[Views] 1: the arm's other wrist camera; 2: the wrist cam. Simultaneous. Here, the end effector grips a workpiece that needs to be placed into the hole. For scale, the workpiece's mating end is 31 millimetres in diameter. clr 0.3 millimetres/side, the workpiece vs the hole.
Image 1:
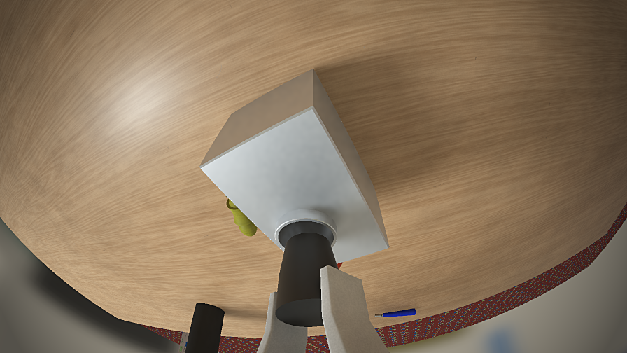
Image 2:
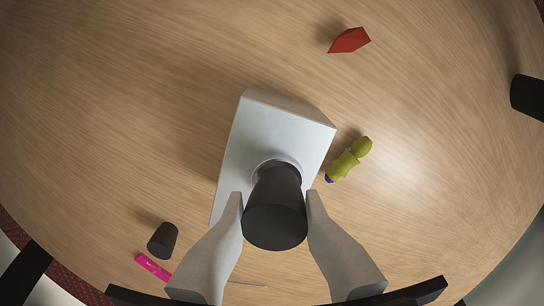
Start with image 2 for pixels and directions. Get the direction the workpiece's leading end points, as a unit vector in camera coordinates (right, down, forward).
[0.09, -0.42, 0.90]

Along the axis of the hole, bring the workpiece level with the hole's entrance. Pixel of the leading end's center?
(278, 179)

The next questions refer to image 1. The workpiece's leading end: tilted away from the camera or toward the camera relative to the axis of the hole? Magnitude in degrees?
5° away

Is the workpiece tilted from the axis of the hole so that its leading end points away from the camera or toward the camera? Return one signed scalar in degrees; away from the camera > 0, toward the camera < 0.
5

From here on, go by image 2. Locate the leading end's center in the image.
(278, 183)

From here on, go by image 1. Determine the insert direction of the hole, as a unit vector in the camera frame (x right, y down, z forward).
[0.00, -0.63, 0.78]

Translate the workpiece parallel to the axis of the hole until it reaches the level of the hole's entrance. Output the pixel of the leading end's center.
(308, 240)

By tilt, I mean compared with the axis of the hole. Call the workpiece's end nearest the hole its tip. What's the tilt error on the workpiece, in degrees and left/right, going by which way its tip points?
3° left

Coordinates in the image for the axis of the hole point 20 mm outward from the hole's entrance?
(305, 269)

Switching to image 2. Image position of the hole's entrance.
(277, 182)

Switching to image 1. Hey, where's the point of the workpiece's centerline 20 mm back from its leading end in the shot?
(309, 277)

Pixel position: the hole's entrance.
(305, 239)

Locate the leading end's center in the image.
(308, 247)

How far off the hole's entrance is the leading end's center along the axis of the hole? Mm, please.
4.8 mm

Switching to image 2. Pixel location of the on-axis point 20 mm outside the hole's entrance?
(279, 200)

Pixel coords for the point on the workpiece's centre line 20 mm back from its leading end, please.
(276, 203)

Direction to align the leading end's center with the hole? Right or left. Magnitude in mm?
0.5 mm left
